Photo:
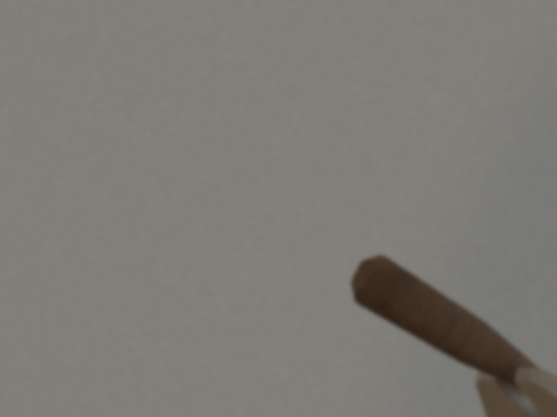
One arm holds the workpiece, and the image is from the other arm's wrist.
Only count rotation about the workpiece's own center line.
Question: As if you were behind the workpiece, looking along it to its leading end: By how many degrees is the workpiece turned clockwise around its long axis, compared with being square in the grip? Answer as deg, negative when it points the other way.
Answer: -21.5
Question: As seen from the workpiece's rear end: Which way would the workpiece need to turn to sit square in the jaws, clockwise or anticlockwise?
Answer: Clockwise
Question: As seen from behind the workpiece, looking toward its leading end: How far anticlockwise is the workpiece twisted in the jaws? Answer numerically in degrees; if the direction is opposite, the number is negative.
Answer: 21.5
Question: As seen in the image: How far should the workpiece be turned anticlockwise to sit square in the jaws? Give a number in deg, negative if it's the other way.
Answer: 21.5
